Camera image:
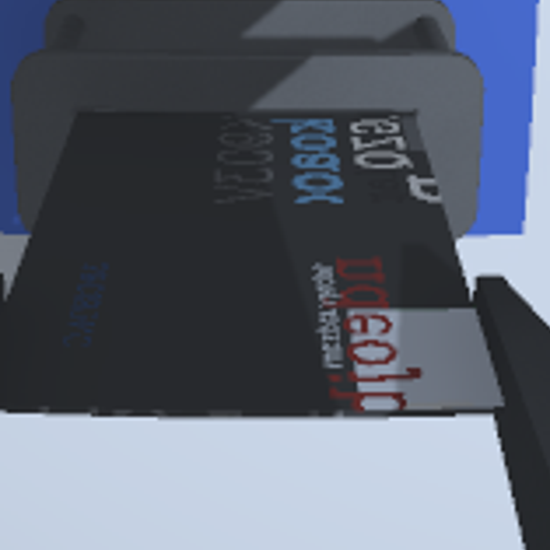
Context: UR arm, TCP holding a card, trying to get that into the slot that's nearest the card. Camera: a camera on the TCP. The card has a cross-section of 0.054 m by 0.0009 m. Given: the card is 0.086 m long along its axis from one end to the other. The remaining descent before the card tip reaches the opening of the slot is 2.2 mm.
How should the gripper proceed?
It's lined up and straight, so guide it straight in.
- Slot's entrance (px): [244, 115]
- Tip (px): [245, 120]
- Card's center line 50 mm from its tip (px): [240, 259]
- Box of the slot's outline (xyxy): [81, 109, 409, 118]
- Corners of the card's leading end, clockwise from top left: [84, 116], [406, 117], [406, 122], [84, 121]
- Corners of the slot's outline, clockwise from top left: [81, 109], [409, 110], [408, 118], [81, 118]
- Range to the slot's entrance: 21.6 cm
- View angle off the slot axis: 20°
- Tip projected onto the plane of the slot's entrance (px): [245, 115]
